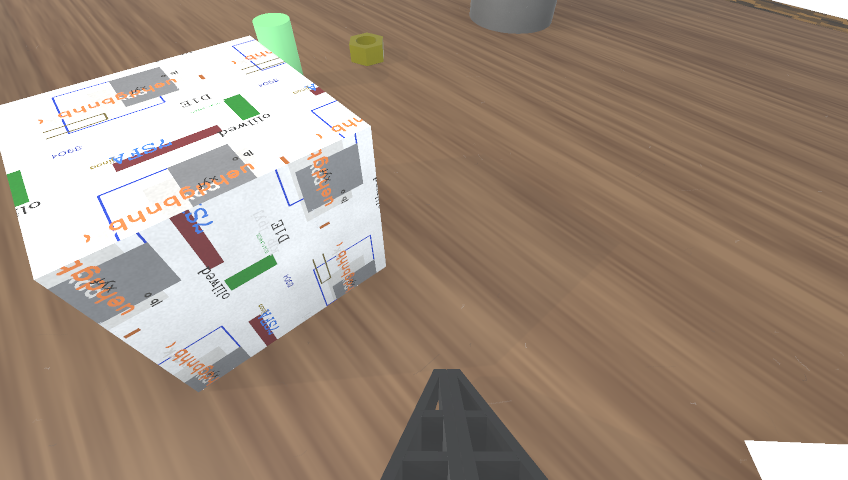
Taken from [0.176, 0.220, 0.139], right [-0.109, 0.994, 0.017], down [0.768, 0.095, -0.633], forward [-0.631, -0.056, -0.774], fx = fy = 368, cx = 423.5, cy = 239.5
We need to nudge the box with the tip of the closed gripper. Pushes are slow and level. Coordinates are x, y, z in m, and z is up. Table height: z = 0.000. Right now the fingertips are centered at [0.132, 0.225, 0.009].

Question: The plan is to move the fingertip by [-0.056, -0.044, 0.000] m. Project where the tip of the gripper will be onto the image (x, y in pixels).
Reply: [357, 242]

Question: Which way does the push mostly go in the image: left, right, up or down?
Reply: up

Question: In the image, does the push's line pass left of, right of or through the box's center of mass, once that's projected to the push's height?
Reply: Right of it

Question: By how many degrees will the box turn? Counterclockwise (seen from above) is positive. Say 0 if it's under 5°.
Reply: 13

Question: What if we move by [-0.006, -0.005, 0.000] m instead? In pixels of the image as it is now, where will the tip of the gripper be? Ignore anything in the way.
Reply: [435, 360]
